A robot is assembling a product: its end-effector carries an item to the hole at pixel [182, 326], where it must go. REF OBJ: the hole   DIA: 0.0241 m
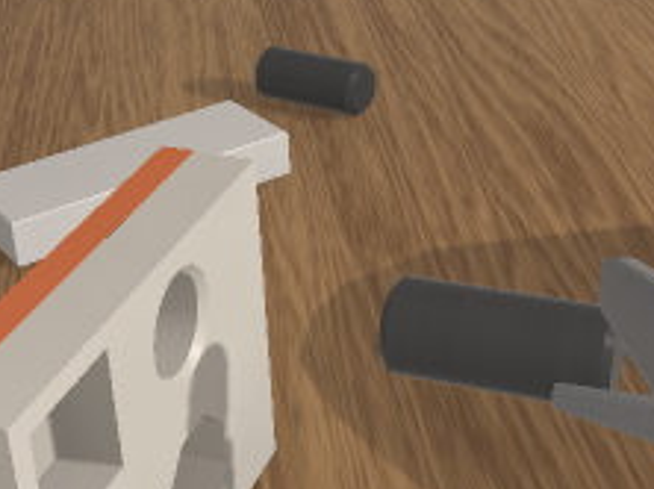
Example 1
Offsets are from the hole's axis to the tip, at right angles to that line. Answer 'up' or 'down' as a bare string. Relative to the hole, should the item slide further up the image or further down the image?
down
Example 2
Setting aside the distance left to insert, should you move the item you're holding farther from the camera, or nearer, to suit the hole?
Nearer
